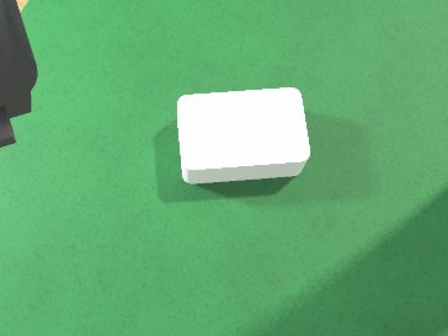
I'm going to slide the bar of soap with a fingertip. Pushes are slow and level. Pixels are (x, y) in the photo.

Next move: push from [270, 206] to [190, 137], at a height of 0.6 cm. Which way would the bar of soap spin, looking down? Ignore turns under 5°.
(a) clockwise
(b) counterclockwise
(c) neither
a
